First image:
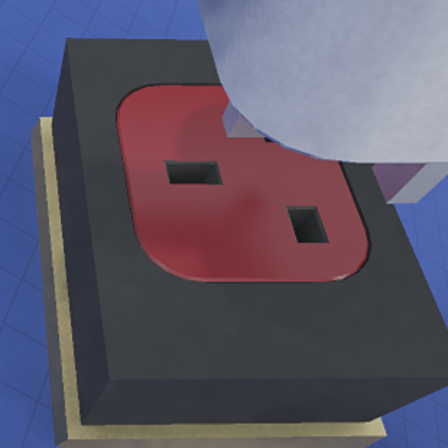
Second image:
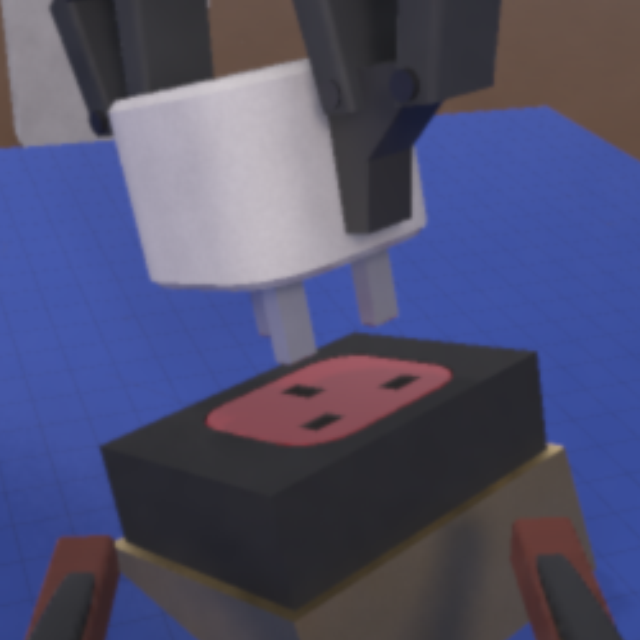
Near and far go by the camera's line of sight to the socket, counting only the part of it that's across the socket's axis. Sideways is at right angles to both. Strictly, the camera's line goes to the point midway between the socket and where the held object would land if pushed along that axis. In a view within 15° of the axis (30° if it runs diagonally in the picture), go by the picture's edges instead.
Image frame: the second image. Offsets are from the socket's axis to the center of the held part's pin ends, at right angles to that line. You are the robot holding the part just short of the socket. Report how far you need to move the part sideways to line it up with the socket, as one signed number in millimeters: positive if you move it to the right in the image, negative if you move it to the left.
+2.3 mm
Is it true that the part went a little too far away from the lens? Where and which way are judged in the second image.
No
